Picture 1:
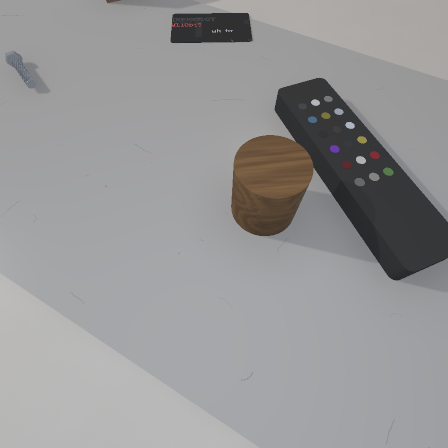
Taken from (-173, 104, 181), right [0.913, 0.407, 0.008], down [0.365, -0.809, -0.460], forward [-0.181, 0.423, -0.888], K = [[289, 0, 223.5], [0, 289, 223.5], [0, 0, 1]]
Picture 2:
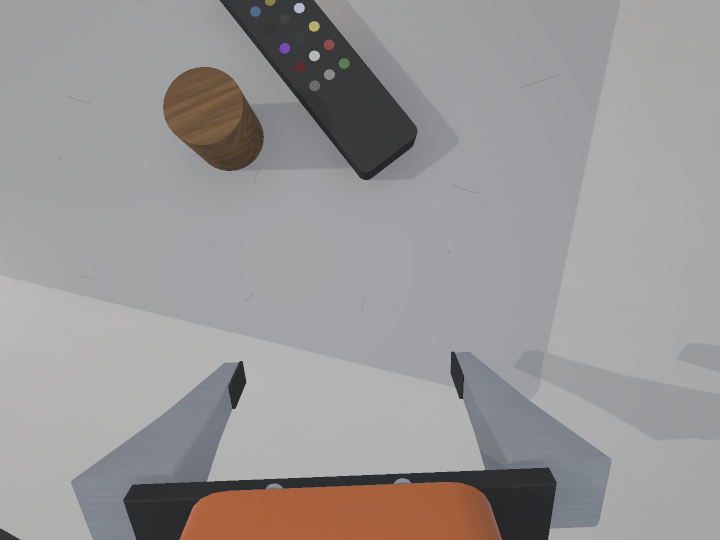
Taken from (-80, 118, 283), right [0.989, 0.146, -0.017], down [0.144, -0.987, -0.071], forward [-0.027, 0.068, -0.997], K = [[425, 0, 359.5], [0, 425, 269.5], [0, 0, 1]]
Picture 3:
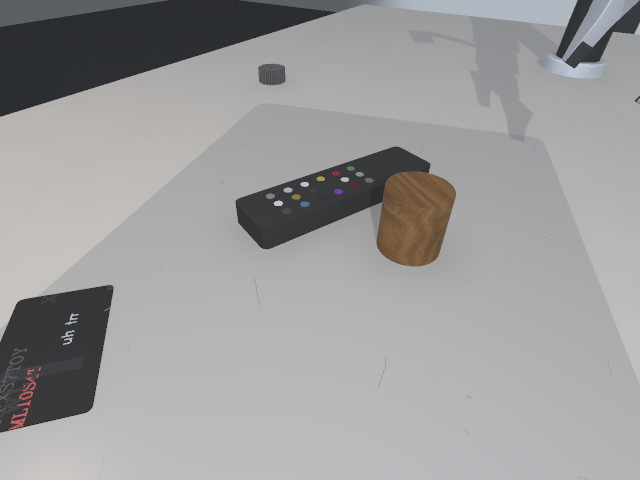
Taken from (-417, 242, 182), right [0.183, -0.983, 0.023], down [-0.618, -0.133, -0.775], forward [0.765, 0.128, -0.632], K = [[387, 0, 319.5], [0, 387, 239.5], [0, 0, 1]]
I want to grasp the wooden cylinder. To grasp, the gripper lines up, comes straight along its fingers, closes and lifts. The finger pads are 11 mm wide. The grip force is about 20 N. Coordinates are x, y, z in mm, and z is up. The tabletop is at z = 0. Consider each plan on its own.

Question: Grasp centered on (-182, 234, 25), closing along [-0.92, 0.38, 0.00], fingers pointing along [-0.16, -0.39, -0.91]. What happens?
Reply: It slips out as the fingers close.

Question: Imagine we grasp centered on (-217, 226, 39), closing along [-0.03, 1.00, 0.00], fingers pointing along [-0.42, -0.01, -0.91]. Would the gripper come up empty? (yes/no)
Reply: yes

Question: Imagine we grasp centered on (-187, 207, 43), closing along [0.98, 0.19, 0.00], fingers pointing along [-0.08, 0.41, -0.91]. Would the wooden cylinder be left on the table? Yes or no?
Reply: No

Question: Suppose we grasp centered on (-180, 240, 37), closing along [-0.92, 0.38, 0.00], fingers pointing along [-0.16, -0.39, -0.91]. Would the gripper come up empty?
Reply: Yes.

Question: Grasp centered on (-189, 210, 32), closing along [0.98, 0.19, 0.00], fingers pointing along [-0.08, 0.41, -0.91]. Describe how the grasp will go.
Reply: It's held firmly, and lifts cleanly.

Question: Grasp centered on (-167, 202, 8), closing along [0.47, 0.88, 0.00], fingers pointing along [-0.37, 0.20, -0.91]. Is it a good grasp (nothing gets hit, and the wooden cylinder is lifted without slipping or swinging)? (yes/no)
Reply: no

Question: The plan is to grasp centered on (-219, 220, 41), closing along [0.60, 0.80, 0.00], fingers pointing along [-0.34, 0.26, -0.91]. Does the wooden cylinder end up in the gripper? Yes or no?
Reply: No

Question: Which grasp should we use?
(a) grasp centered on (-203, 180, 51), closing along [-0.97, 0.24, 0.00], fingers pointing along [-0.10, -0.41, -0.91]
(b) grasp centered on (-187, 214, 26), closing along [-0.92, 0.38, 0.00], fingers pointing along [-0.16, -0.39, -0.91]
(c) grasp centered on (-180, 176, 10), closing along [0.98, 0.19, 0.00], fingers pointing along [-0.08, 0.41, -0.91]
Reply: (b)
